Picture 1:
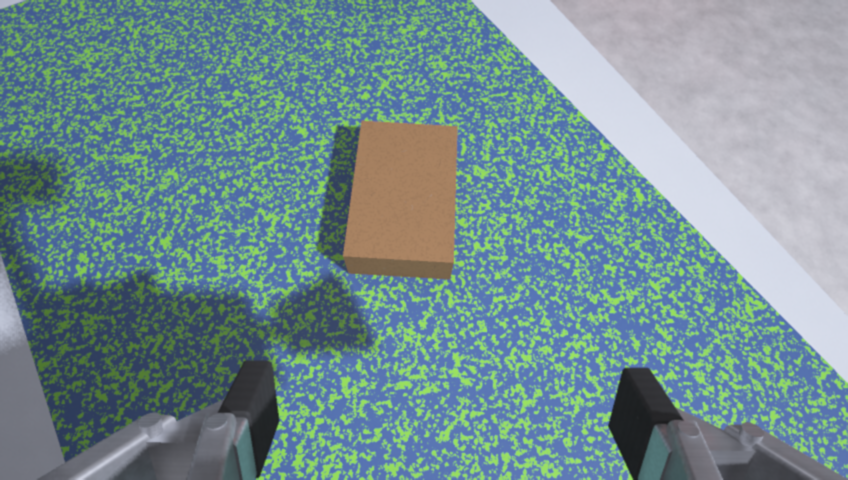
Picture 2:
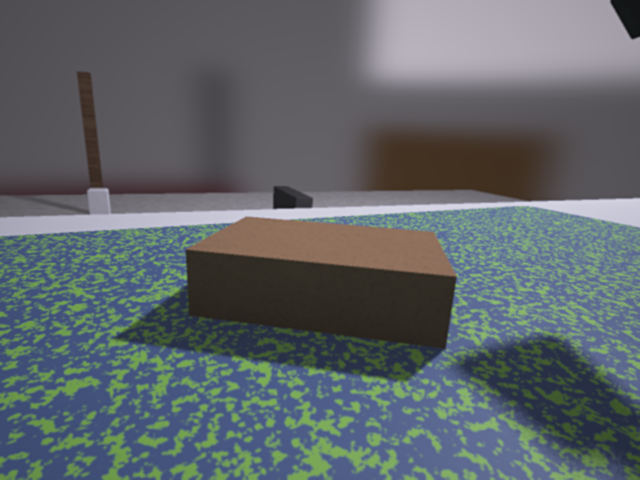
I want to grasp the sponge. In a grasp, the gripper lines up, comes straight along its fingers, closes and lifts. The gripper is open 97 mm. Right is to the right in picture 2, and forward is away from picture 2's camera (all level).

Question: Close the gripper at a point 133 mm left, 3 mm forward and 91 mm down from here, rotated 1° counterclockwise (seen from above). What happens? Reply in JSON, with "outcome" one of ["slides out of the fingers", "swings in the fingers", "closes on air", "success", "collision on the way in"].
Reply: {"outcome": "closes on air"}
